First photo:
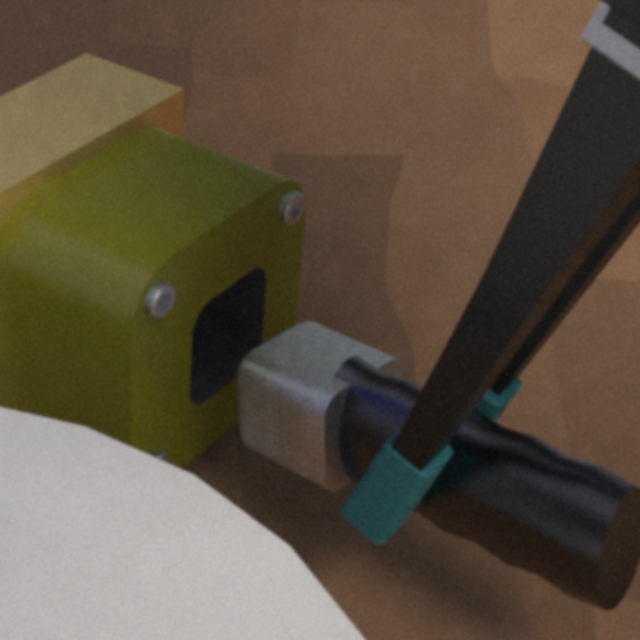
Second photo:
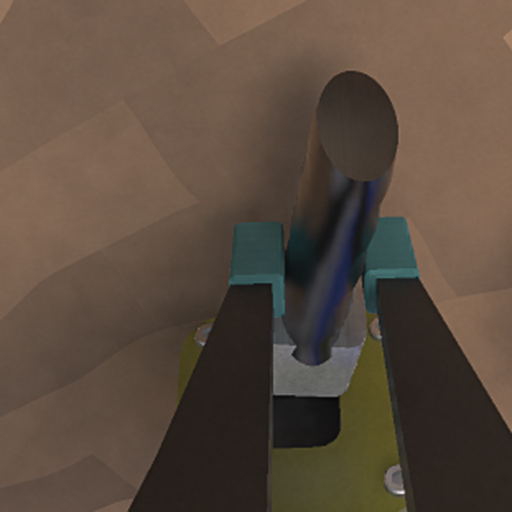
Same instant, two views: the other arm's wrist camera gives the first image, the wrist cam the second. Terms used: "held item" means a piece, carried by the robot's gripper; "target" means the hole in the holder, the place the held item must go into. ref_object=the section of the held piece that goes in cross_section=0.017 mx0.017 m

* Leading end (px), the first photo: [276, 382]
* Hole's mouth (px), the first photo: [228, 336]
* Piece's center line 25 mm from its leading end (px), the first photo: [404, 444]
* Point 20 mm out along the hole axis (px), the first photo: [336, 386]
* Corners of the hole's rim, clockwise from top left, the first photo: [192, 312], [268, 258], [260, 358], [188, 414]
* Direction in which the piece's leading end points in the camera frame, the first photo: [-0.66, -0.36, 0.66]
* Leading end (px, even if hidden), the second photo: [298, 352]
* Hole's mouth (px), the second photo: [285, 399]
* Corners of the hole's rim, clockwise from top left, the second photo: [233, 357], [336, 352], [342, 446], [230, 450]
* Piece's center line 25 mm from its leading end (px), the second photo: [319, 273]
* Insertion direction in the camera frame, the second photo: [0.03, 0.74, 0.68]
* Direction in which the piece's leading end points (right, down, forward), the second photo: [-0.13, 0.64, 0.75]
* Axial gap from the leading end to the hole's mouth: 11.2 mm
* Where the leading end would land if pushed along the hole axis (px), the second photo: [300, 389]
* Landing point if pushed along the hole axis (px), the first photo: [217, 355]
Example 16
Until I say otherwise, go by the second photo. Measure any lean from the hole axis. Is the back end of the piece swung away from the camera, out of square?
No
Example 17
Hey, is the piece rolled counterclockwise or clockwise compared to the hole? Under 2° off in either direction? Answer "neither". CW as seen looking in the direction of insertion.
neither
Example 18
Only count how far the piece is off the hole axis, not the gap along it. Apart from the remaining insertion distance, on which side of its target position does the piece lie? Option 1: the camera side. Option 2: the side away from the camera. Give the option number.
2
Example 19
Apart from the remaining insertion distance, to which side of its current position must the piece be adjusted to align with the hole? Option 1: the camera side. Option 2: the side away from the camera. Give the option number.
1
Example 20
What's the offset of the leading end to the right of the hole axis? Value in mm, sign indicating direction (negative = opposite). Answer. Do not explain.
+2.8
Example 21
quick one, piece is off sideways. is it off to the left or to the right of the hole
to the right
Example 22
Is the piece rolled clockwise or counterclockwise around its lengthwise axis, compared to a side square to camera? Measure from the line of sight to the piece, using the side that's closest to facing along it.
Counterclockwise
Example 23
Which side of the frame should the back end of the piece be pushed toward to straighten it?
Left
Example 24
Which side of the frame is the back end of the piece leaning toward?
Right
